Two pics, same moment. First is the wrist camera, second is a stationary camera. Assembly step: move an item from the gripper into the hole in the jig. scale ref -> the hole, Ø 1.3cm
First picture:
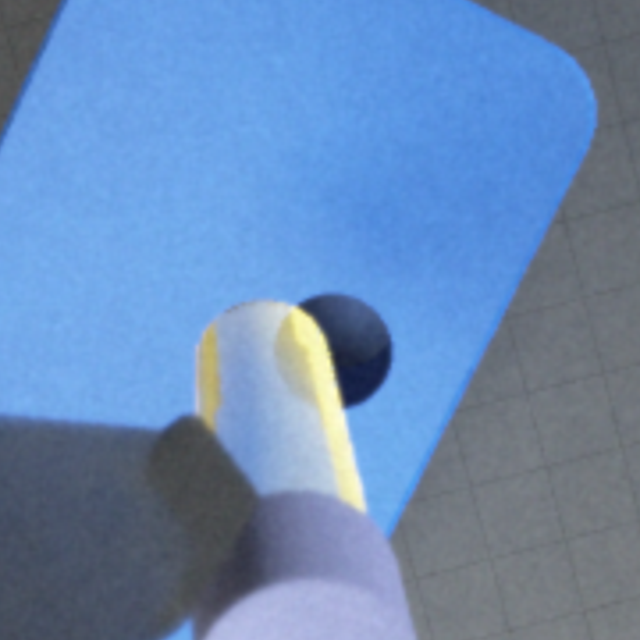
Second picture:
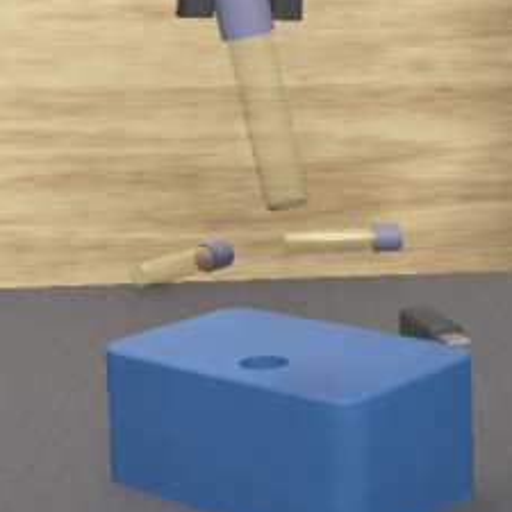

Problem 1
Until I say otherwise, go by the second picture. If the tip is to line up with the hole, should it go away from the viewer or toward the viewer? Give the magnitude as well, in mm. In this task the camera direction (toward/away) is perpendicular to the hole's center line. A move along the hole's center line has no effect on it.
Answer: toward, 2.5 mm

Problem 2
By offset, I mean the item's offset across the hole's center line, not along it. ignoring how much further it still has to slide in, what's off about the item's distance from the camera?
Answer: it's too far

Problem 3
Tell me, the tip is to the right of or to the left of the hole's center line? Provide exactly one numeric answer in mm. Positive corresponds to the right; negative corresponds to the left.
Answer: 7.7

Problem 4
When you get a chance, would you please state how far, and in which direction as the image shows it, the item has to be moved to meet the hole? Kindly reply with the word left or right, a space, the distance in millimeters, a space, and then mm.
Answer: left 7.7 mm
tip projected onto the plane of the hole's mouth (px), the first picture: [291, 291]
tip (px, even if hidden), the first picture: [261, 359]
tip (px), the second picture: [287, 204]

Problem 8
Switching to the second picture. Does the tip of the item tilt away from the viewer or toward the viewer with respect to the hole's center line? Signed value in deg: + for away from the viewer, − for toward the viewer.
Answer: 4

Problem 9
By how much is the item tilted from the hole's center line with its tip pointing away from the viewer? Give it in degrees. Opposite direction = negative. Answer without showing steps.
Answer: 4
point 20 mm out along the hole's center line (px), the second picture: [260, 287]
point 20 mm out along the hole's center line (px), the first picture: [324, 387]
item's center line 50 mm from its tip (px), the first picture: [298, 614]
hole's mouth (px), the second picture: [263, 362]
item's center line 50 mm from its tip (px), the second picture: [244, 17]
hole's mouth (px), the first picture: [333, 352]

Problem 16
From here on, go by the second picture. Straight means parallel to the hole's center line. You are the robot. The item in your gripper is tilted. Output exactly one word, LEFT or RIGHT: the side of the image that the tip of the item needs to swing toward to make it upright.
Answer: LEFT
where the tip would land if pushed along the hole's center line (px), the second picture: [292, 358]

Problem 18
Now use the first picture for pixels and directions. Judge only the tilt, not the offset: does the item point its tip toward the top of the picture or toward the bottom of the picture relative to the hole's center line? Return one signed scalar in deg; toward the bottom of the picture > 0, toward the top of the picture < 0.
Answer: -9

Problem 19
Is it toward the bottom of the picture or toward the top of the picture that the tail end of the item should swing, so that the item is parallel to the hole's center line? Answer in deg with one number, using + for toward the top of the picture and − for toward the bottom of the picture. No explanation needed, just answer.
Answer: 9
